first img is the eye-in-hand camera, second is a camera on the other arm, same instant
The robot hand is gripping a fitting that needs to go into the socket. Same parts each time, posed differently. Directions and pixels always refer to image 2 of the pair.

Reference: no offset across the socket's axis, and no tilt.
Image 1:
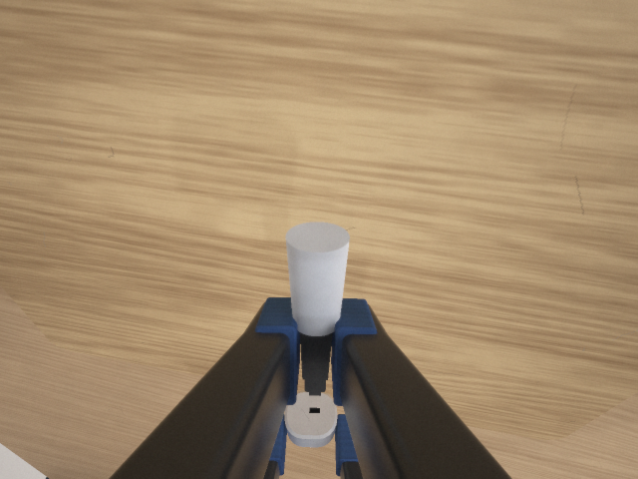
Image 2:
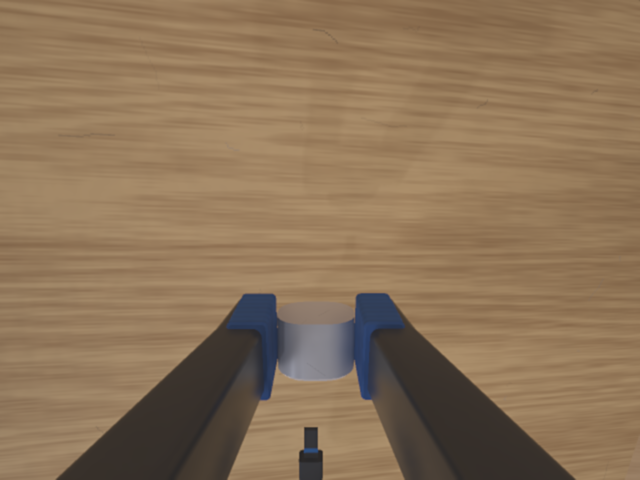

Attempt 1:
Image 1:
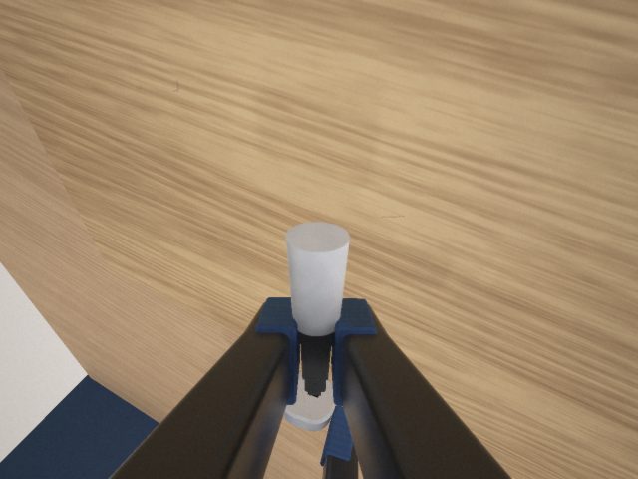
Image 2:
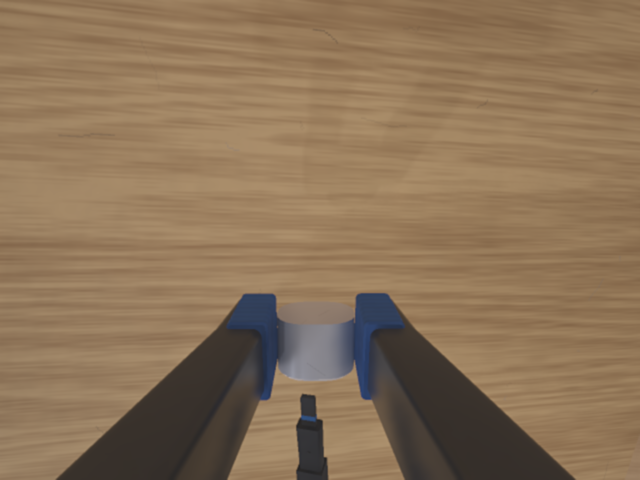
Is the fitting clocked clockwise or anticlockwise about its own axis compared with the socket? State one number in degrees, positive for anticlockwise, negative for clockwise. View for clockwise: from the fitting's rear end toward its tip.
16

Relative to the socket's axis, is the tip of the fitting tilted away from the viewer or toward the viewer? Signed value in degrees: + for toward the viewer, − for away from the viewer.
3

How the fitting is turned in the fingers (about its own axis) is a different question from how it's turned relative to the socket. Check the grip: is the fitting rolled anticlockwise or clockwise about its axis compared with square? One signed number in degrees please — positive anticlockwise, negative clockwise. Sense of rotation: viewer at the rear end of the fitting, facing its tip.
0

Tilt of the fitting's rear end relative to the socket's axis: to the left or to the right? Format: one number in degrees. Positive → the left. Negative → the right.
-3

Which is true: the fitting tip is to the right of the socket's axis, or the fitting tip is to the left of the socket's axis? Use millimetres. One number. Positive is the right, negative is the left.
-0.9

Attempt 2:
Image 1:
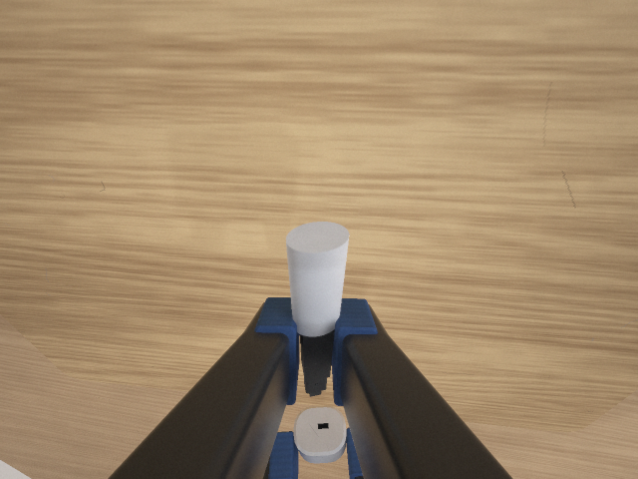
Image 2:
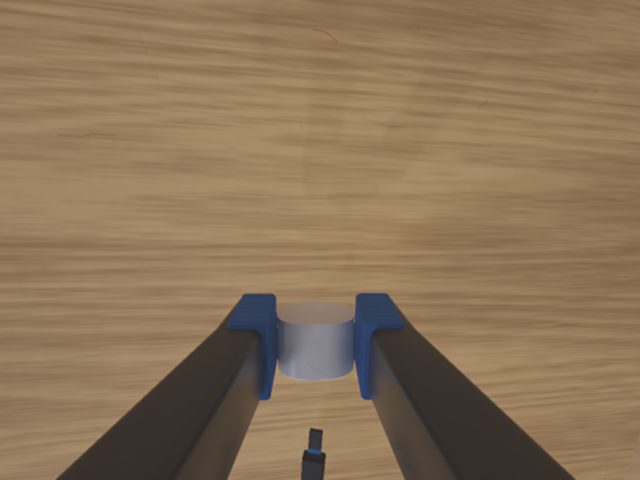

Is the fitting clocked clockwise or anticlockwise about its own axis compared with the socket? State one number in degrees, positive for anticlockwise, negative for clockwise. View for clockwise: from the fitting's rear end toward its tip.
9

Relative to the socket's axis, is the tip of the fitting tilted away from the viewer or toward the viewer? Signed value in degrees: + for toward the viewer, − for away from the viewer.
-1

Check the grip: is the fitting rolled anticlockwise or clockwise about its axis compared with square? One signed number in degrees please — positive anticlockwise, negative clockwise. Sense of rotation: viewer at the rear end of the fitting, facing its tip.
12

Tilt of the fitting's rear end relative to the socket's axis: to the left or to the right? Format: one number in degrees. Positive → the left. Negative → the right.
4

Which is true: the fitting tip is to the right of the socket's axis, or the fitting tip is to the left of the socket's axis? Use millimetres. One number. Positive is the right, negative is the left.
1.6

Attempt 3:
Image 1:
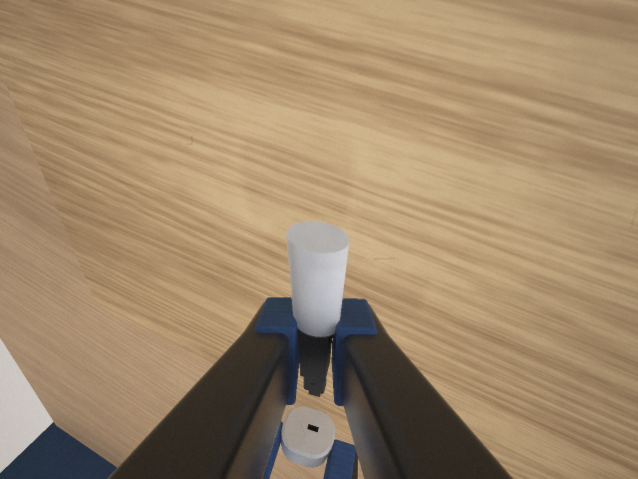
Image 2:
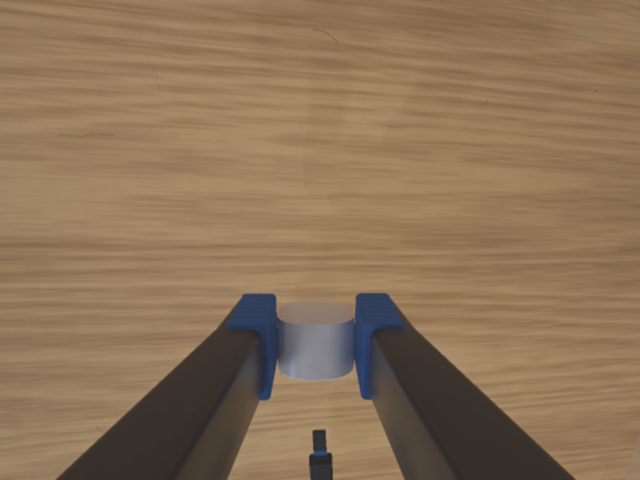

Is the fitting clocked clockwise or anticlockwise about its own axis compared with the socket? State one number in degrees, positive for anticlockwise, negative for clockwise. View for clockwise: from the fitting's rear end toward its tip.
1

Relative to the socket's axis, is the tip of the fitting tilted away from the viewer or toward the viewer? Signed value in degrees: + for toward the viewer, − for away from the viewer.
-4

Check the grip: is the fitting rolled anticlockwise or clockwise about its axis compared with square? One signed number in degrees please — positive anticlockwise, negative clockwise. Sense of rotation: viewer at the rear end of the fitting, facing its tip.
-14

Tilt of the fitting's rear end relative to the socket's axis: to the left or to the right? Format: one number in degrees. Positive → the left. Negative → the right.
-4

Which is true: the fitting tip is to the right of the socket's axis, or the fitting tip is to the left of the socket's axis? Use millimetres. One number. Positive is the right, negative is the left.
2.4

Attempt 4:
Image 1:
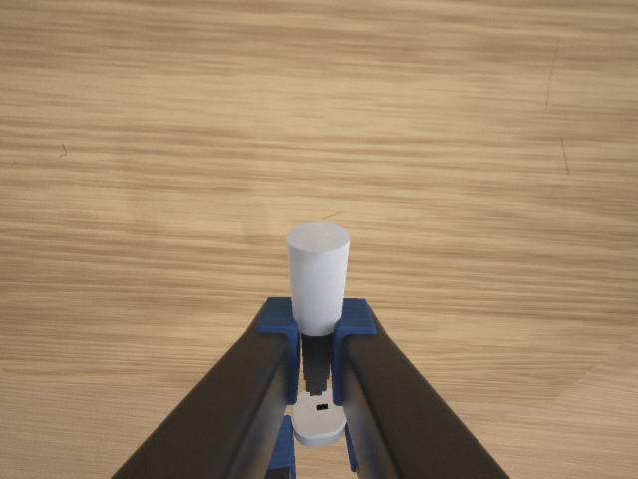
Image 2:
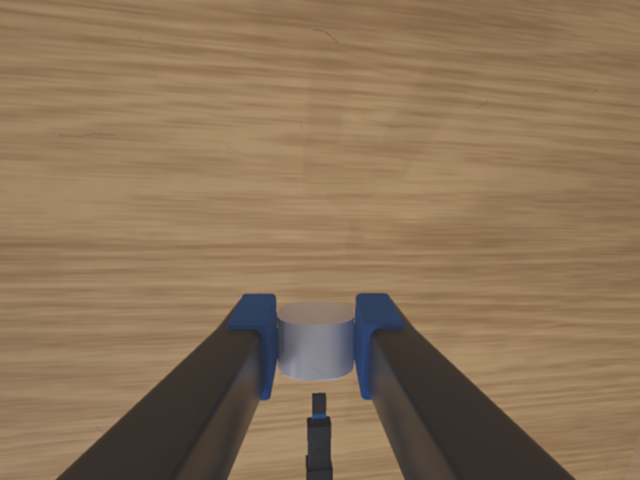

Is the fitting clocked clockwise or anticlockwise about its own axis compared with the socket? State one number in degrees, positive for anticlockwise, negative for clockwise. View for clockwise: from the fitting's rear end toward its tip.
-6

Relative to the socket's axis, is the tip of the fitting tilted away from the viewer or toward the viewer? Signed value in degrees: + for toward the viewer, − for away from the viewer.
0

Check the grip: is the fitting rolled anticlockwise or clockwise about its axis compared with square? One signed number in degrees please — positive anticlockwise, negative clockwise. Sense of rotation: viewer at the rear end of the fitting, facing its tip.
2

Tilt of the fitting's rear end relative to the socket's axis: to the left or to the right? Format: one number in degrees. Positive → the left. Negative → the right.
0

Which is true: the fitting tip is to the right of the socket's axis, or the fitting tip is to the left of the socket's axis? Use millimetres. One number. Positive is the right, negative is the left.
2.4

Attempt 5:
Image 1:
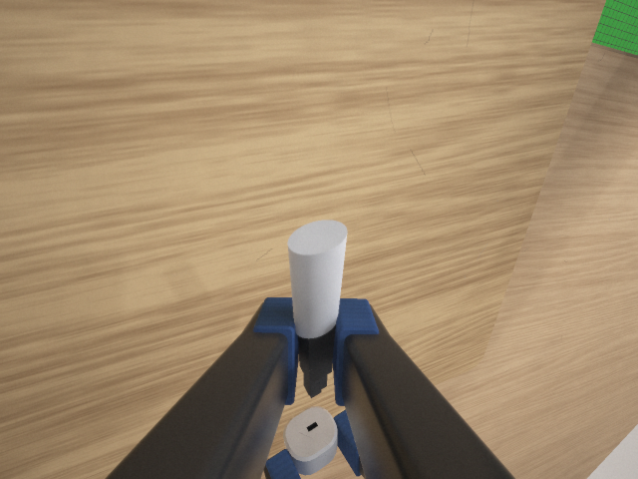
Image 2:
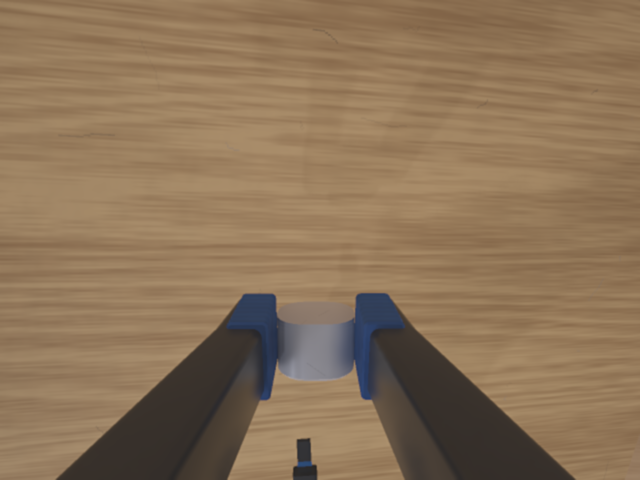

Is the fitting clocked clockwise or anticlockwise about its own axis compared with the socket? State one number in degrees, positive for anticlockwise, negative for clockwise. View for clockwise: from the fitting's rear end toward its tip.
-1

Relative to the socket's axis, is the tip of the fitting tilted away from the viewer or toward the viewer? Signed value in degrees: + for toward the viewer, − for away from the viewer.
-9

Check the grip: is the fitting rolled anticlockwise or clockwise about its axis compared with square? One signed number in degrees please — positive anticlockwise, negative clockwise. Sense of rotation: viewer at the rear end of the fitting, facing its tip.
30

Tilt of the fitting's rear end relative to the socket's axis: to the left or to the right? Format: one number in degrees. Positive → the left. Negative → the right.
-3

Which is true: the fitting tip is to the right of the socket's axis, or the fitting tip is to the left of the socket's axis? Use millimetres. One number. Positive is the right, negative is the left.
-2.3
